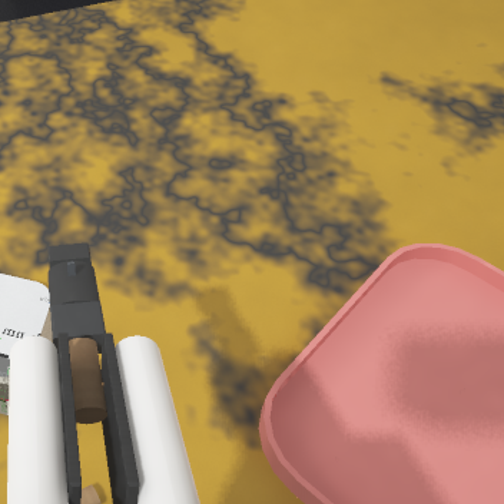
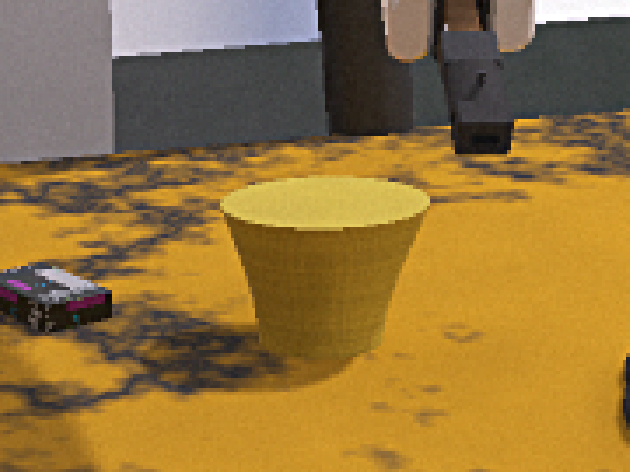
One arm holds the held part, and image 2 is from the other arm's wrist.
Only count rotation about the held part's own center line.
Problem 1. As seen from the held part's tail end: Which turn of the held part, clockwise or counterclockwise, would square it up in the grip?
clockwise
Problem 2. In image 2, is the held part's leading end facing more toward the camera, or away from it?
toward
